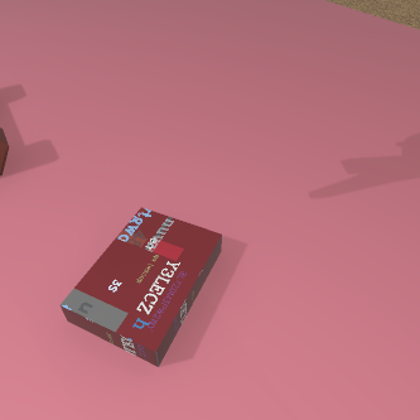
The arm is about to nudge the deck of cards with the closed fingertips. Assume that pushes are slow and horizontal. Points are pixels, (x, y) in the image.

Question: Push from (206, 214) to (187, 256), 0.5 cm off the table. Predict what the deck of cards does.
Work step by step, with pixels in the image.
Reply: In the image, it goes mostly down.
The center of mass is at (148, 275). Projected to the push's height, it's at (149, 279).
The push's line passes right of the center of mass.
Pushing down, right of the center of mass, turns it clockwise.
Answer: It slides, and turns clockwise by about 5° (seen from above).
